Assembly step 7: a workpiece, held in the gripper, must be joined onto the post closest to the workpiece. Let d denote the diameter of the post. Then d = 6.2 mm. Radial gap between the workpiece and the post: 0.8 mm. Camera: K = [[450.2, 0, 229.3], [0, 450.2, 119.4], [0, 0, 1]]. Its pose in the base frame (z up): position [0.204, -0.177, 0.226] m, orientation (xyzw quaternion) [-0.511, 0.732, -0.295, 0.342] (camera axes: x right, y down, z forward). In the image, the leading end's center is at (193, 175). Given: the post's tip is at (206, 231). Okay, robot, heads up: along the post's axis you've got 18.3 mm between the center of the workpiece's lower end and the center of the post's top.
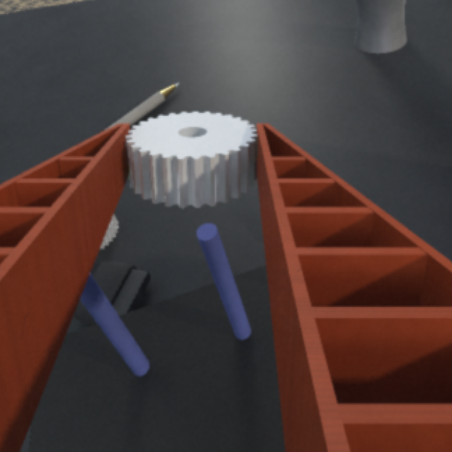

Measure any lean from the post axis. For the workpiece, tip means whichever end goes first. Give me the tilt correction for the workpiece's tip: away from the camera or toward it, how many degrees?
Away from the camera, 14°
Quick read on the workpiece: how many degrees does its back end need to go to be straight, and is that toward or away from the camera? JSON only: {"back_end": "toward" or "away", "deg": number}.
{"back_end": "toward", "deg": 14}
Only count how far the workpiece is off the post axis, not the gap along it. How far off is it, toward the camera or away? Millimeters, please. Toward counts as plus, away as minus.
-4 mm
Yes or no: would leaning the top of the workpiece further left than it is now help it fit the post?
yes
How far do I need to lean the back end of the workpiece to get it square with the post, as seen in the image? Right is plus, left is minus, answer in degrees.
-16°
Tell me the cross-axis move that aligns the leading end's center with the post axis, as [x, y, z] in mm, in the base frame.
[-4.5, 1.6, 0.0]
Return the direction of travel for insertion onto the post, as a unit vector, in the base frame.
[0.00, 0.00, -1.00]
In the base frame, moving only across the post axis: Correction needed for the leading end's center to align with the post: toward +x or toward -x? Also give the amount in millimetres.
4 mm -x
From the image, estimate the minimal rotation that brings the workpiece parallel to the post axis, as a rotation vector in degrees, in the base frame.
[-15, -15, 0]
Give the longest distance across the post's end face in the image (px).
21
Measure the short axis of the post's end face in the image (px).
16
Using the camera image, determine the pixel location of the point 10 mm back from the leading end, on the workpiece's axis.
(192, 142)
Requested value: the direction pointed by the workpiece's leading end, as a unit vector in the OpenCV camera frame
[0.00, 0.94, 0.33]
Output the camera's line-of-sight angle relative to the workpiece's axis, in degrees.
64
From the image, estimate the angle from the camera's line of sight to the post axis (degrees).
41
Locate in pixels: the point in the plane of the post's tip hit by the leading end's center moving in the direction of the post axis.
(208, 218)
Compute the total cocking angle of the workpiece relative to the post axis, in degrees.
21
